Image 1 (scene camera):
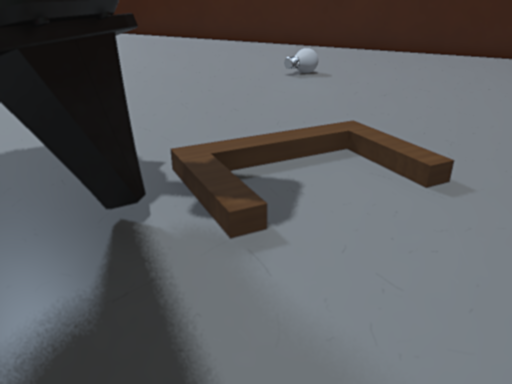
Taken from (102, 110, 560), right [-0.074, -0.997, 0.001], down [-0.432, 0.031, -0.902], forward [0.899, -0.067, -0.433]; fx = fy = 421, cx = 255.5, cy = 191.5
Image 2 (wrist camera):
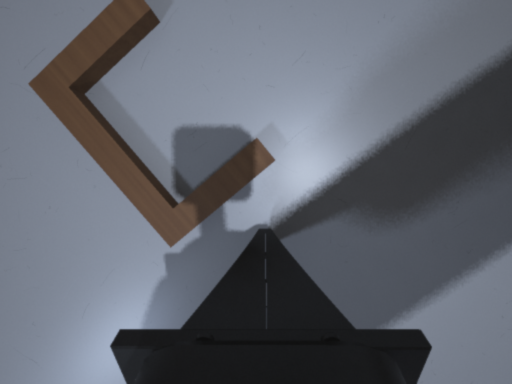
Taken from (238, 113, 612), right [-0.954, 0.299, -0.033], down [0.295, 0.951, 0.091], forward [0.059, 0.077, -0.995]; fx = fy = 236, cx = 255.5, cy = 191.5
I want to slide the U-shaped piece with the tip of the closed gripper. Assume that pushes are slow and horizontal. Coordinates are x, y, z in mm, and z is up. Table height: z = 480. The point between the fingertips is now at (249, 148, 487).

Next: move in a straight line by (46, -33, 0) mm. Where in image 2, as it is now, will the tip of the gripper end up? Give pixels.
(166, 206)

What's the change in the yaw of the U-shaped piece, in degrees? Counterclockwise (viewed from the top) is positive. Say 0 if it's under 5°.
-11
